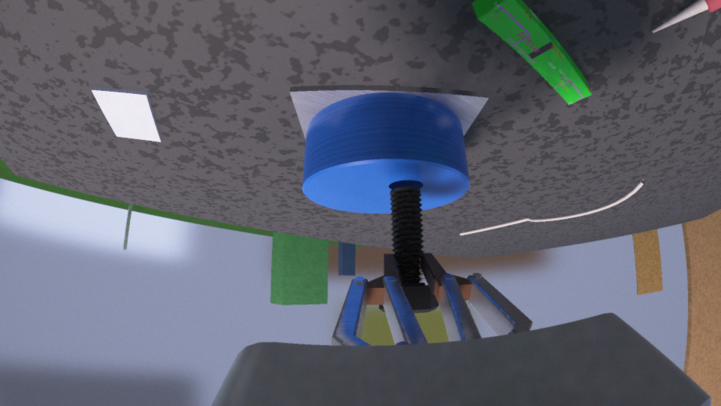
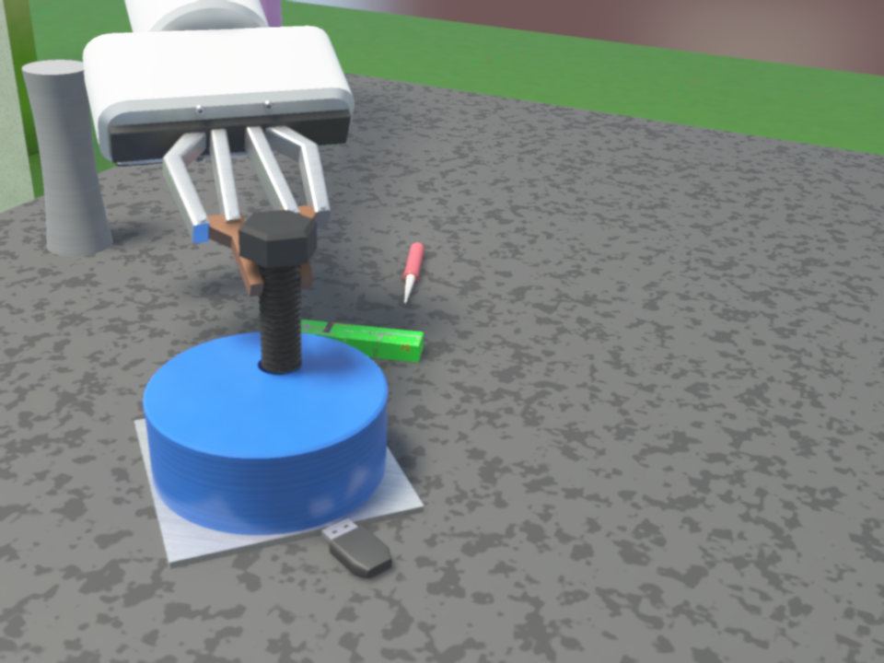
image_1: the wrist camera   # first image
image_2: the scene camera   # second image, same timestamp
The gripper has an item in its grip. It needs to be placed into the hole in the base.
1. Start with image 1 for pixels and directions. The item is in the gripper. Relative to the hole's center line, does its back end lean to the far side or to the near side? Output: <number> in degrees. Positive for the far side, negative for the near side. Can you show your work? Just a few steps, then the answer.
If it were straight, the item would be seen about 72° from end-on
It's seen about 73° from end-on
Its back end leans 73 - 72 = 1° to the far side, so its tip points to the near side
So: 1

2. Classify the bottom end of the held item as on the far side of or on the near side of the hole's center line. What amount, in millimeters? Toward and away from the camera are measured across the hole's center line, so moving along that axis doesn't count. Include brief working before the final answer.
Image 1: tip at [405, 190], hole at [406, 185]
Image 2: tip at [281, 364], hole at [279, 364]
Let g be the gap along the axis, d the offset away from image 1's camera, and s the offset to the right in image 1
s ≈ -0.6 mm
In image 1 it looks 2.9 mm out along the axis: 0.95 g + 0.32 d = 2.9
In image 2 it looks -0.1 mm out along the axis: 0.87 g - 0.46 d + 0.19 s = -0.1
Solving: g = 1.9 mm, d = 3.5 mm
So: Far side, 3.5 mm

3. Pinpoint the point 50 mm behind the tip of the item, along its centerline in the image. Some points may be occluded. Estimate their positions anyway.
[408, 271]

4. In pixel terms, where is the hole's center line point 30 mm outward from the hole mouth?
[408, 234]

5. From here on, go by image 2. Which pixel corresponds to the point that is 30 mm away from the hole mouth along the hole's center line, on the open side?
[277, 308]

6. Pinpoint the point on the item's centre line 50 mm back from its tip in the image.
[279, 269]

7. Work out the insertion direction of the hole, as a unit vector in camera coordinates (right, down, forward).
[-0.04, 0.88, 0.47]

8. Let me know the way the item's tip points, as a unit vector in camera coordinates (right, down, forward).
[-0.05, 0.88, 0.47]

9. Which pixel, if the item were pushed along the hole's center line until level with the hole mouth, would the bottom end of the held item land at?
[281, 367]

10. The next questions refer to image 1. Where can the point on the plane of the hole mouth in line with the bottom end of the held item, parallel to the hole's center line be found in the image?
[405, 187]

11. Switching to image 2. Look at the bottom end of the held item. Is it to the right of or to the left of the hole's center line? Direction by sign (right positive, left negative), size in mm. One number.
0.8
